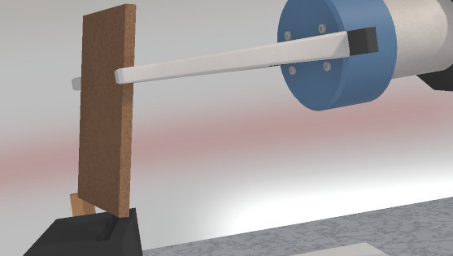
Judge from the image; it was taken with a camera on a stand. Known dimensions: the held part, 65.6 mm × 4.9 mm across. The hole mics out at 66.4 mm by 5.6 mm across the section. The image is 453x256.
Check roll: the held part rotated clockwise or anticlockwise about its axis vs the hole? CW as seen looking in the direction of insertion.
anticlockwise
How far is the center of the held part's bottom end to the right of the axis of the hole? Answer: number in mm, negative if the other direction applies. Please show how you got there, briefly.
Leading end at (101, 206), hole at (109, 225)
Gap along the axis ≈ 9.7 mm
Pushed straight in, it lands at (104, 226)
Its miss has a component of 5.3 px to the left
Scale that way ≈ 2.1 px/mm
Offset = 5.3 / 2.1 = 2.5 mm
Answer: -2.5
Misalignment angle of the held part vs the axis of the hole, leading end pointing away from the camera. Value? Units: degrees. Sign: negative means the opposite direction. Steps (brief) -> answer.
If it were straight, the held part would be seen about 81° from end-on
It's seen about 82° from end-on
Its back end leans 82 - 81 = 1° further from the camera, so its leading end points nearer to the camera
Answer: -1
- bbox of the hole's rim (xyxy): [95, 212, 121, 241]
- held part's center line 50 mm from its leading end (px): (104, 102)
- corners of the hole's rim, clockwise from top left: (110, 213), (121, 212), (108, 239), (95, 241)
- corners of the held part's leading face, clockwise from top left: (77, 197), (86, 197), (129, 217), (118, 217)
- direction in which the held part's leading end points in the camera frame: [-0.04, 1.00, 0.06]
